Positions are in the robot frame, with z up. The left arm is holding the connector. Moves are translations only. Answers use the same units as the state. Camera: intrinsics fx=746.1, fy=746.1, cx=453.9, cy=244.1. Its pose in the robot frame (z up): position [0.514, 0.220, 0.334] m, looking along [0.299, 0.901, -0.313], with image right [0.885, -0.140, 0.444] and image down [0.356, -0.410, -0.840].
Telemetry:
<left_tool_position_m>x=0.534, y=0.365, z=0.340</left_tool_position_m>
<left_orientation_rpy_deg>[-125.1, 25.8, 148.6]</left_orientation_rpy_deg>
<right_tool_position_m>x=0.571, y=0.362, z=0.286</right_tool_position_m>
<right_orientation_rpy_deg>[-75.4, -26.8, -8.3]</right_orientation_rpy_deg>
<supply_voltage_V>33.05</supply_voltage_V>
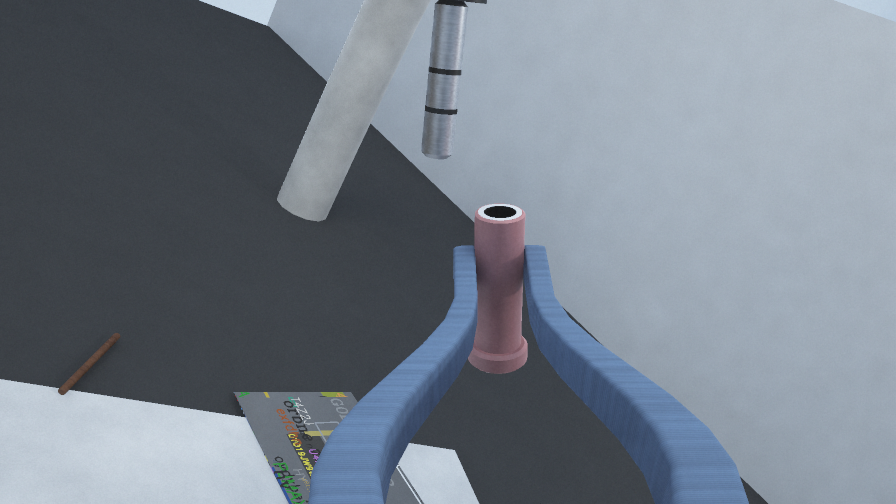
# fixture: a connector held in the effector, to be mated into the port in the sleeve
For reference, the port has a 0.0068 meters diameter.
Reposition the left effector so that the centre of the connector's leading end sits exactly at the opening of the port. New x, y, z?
x=0.550, y=0.362, z=0.335

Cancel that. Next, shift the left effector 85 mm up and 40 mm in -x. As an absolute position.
x=0.494, y=0.365, z=0.425

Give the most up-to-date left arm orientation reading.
[-125.1, 25.8, 148.6]
